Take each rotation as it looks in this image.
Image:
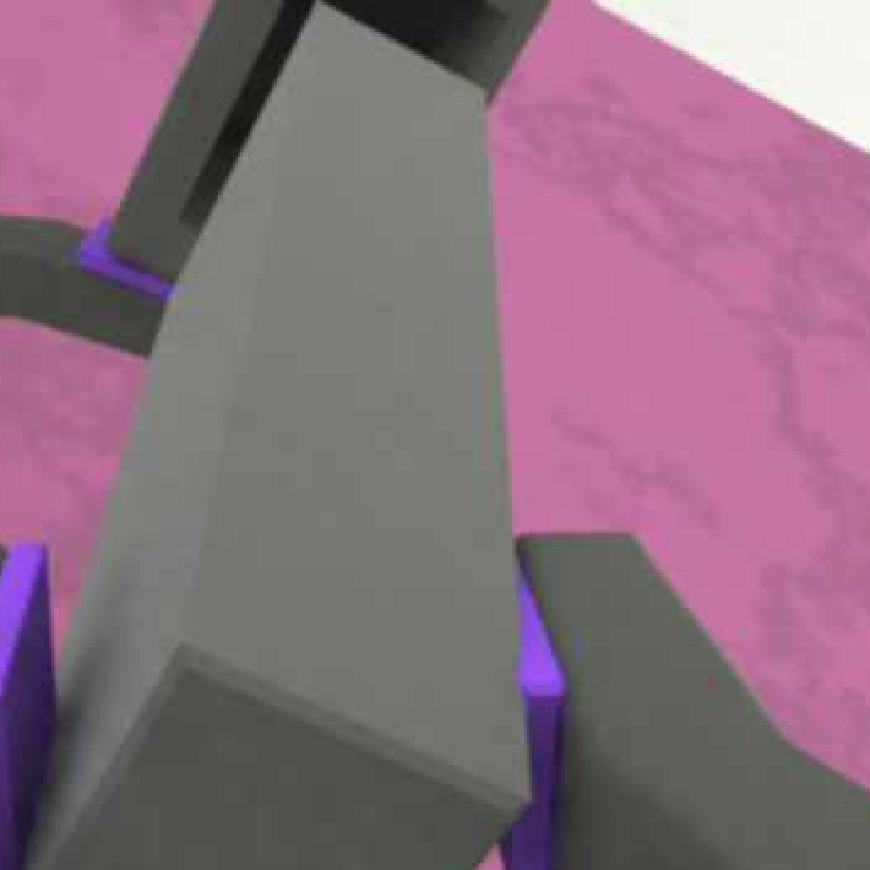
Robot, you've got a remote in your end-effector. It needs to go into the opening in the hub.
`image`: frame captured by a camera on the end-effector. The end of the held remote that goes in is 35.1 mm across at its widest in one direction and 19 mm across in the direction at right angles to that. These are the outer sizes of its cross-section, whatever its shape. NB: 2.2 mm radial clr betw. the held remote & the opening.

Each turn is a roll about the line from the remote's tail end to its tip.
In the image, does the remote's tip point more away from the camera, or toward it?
away
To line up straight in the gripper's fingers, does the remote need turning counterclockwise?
yes
